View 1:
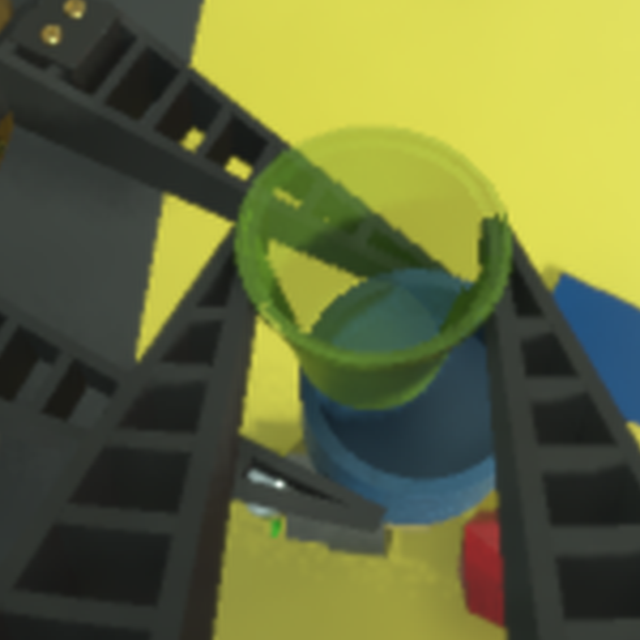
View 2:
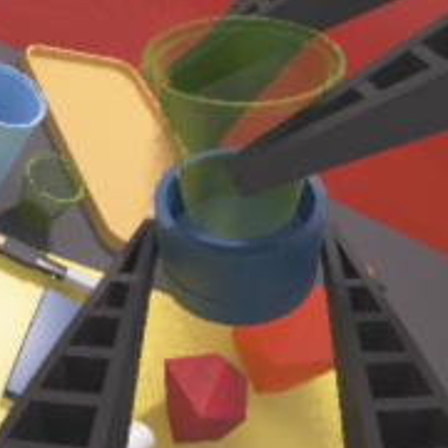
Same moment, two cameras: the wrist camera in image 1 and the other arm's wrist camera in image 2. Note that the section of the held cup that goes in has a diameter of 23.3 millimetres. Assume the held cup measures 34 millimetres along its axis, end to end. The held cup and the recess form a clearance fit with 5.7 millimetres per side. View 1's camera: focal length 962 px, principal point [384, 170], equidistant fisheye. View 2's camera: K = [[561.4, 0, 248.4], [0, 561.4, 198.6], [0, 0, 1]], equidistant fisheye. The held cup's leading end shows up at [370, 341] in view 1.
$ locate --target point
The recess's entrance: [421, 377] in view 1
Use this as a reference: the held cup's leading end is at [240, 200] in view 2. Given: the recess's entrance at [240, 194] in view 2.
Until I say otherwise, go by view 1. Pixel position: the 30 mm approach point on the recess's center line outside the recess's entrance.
[440, 299]
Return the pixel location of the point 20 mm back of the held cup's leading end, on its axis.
[372, 284]
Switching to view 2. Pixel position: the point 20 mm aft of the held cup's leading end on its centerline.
[242, 119]
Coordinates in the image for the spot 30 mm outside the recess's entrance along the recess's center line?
[243, 76]
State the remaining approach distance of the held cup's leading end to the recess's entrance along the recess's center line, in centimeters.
0.6 cm
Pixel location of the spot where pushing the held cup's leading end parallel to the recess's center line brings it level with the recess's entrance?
[240, 221]
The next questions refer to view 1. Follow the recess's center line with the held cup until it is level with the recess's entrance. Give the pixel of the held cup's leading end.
[368, 355]
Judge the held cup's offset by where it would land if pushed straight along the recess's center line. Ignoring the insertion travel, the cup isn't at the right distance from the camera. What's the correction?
Bring it closer to the camera.
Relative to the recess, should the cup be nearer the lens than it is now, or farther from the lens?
Nearer
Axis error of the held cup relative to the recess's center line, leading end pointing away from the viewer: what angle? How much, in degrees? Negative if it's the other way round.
-1
